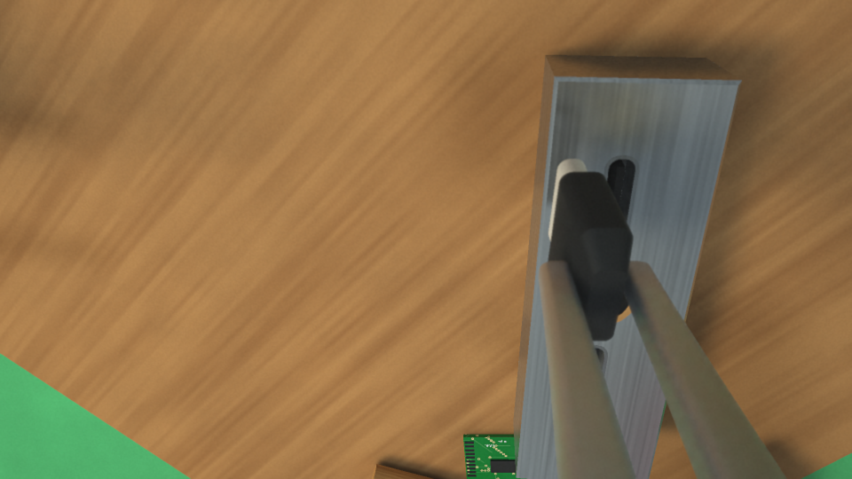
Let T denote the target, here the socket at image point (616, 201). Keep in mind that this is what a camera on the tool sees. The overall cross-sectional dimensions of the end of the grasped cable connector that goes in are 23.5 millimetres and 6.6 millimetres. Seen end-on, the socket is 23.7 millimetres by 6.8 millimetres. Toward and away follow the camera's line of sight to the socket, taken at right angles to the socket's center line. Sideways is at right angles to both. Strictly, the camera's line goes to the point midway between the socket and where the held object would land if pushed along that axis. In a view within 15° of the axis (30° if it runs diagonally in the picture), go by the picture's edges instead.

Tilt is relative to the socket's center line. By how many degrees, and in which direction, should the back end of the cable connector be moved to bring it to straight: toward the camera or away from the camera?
9°, toward the camera
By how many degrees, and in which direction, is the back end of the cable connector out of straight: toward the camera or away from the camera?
9°, away from the camera
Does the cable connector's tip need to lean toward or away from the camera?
It needs to lean away from the camera.
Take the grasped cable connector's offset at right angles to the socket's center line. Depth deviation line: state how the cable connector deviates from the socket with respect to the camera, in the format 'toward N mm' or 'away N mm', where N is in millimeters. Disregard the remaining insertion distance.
toward 11.0 mm
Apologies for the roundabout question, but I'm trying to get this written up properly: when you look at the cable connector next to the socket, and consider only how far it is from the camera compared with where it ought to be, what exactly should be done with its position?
Move it farther from the camera
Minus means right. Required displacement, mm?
-11.6 mm
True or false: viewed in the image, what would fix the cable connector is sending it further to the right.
True
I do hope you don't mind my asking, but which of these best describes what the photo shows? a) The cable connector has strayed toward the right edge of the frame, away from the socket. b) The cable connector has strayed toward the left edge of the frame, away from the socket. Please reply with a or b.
b
